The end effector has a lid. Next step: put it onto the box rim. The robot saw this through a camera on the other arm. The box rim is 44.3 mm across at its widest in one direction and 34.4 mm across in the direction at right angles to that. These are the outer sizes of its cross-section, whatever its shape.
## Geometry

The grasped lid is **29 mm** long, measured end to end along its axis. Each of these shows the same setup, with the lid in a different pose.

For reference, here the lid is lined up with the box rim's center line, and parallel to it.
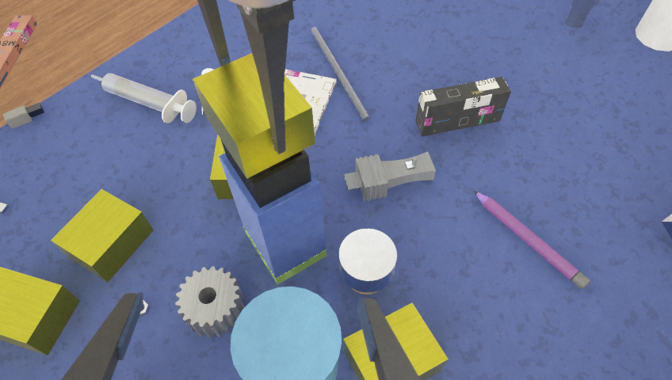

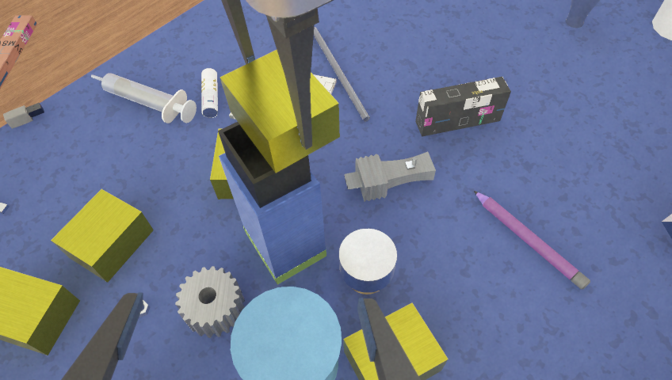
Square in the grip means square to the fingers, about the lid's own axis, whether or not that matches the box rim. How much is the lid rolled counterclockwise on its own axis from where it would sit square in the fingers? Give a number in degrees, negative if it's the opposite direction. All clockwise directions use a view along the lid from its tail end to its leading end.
2
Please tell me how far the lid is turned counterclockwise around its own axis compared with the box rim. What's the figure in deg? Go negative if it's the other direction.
2
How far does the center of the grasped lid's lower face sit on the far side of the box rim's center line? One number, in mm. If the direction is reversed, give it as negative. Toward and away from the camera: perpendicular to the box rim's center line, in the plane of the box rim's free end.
4.6
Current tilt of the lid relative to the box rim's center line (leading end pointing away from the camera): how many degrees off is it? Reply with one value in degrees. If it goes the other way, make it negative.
2
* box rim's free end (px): [262, 143]
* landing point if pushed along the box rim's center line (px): [285, 132]
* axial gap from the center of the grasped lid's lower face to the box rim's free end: 6.8 mm

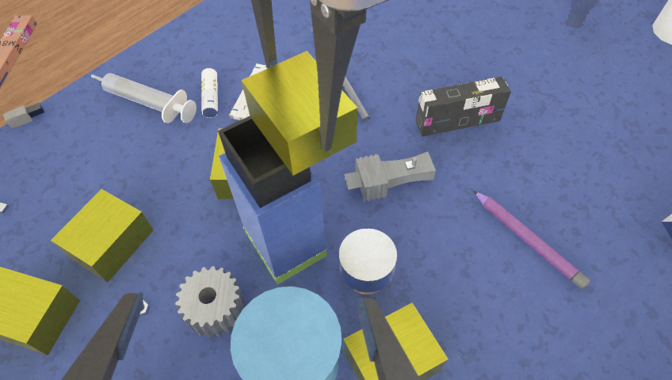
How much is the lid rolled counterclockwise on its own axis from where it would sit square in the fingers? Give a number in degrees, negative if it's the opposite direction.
0
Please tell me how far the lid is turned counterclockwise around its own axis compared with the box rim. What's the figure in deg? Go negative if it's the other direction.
0
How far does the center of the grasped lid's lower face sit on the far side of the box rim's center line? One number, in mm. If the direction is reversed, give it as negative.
4.1
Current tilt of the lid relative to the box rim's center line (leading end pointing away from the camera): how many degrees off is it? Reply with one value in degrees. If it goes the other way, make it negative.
0
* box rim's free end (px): [262, 143]
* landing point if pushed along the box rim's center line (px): [302, 130]
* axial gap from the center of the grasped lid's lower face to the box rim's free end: 1.7 mm

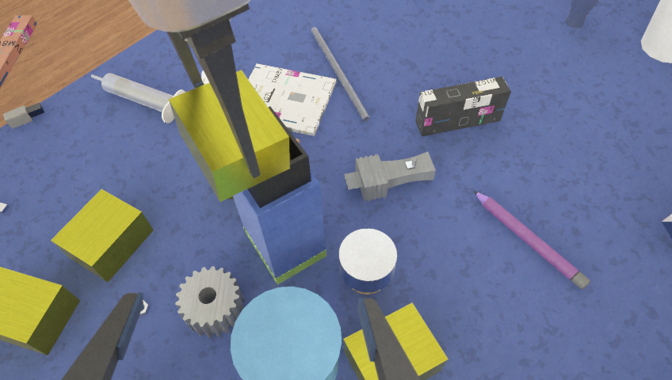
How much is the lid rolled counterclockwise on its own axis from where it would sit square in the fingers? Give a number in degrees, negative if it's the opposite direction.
0
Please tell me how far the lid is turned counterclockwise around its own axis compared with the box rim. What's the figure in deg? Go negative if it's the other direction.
0
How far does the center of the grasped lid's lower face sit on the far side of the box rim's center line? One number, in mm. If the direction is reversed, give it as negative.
-5.3
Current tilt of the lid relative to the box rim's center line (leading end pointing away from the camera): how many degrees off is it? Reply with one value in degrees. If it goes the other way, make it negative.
3
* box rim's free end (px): [262, 143]
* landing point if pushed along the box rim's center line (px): [235, 157]
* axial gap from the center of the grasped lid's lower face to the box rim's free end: 5.9 mm

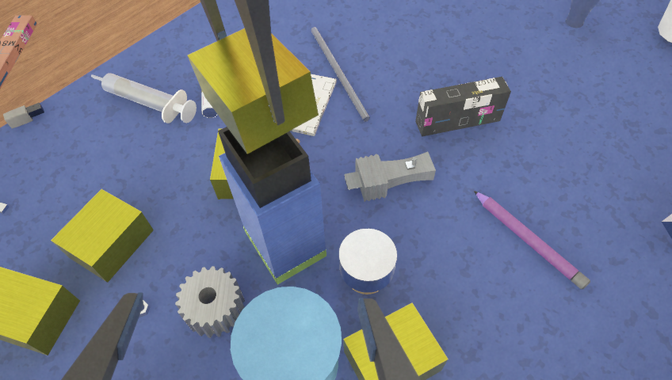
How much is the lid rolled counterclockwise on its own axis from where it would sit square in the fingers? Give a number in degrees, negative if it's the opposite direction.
1
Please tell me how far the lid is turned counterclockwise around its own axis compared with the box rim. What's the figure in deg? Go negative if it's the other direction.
1
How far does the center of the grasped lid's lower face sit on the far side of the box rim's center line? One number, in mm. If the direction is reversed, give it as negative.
1.1
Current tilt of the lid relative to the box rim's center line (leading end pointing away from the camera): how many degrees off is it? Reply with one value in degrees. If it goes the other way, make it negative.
-5
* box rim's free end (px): [262, 143]
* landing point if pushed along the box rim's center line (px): [267, 140]
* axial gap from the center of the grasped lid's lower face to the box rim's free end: 28.2 mm

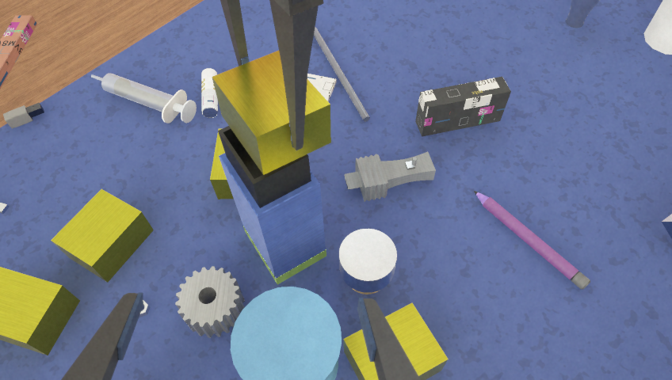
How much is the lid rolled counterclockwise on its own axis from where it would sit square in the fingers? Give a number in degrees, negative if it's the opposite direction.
0
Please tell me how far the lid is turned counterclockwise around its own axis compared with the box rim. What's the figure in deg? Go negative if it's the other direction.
0
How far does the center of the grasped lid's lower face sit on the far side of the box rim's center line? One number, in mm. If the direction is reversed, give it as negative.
0.4
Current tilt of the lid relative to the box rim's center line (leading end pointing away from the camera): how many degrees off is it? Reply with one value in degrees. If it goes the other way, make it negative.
-3
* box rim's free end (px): [262, 143]
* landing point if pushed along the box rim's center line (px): [277, 139]
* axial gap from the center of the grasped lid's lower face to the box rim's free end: 9.1 mm

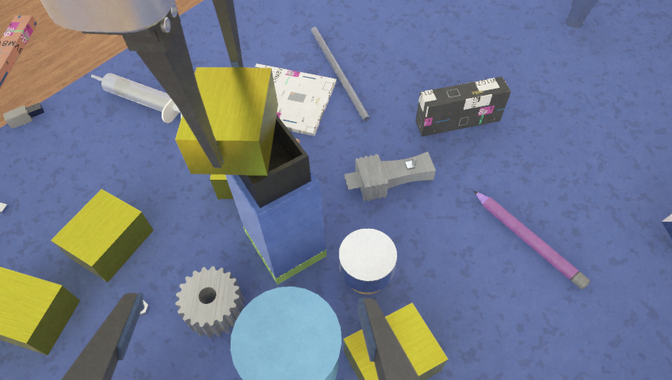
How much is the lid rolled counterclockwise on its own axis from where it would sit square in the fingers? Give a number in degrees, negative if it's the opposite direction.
3
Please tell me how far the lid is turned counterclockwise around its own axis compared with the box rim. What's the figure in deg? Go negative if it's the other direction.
-35
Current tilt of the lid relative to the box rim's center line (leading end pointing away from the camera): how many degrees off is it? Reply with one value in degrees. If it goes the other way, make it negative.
-1
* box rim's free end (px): [262, 143]
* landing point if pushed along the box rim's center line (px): [238, 144]
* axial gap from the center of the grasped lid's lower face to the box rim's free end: 5.4 mm

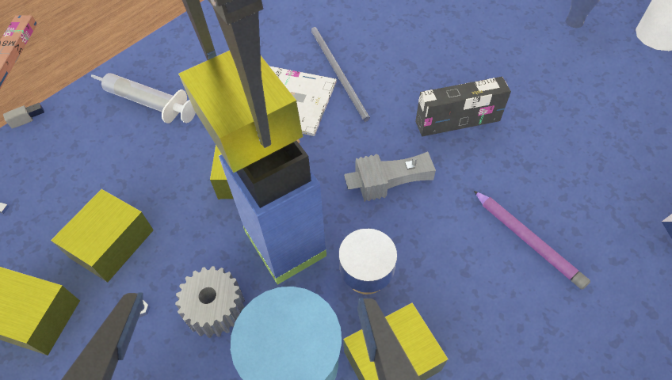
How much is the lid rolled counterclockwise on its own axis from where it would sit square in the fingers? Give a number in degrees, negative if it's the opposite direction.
0
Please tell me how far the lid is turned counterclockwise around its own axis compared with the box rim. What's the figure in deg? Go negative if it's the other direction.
-1
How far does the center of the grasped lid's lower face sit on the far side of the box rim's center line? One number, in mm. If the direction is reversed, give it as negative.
3.3
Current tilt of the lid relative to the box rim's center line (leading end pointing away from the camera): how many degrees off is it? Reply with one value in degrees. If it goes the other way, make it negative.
0
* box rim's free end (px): [262, 143]
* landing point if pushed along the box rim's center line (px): [251, 140]
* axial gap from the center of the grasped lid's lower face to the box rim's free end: 14.9 mm
